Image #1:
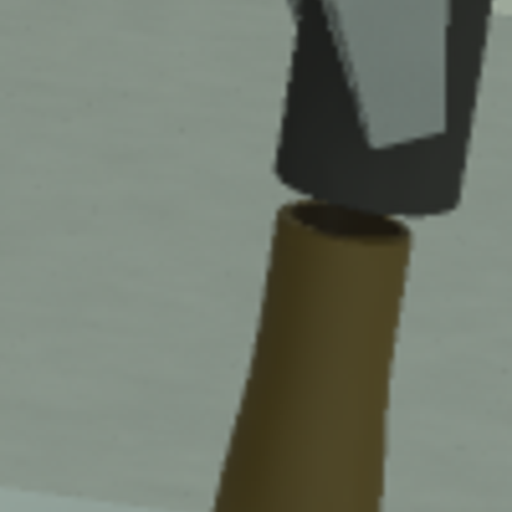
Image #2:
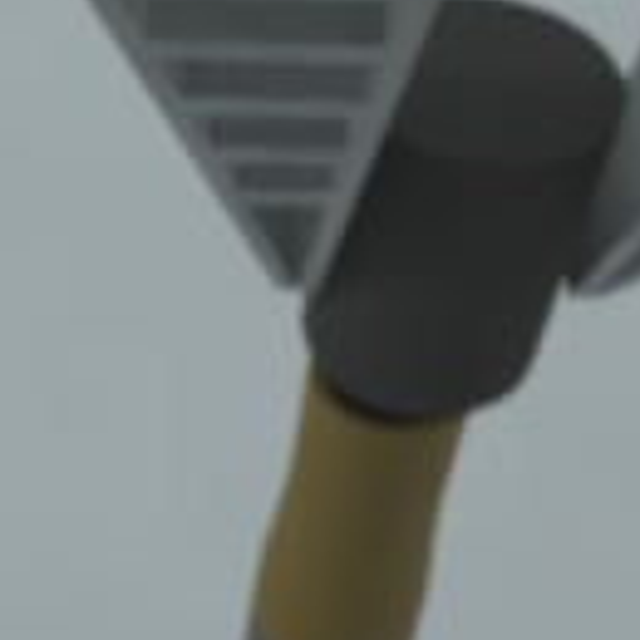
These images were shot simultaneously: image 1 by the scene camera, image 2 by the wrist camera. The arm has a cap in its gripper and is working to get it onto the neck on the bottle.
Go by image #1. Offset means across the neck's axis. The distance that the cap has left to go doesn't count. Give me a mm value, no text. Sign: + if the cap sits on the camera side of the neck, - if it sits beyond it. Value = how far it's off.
1
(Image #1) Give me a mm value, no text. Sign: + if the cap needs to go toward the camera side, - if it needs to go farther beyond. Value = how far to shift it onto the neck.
-1
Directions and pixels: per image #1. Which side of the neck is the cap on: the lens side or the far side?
the lens side
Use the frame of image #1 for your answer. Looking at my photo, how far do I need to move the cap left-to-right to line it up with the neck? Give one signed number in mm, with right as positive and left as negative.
-2 mm
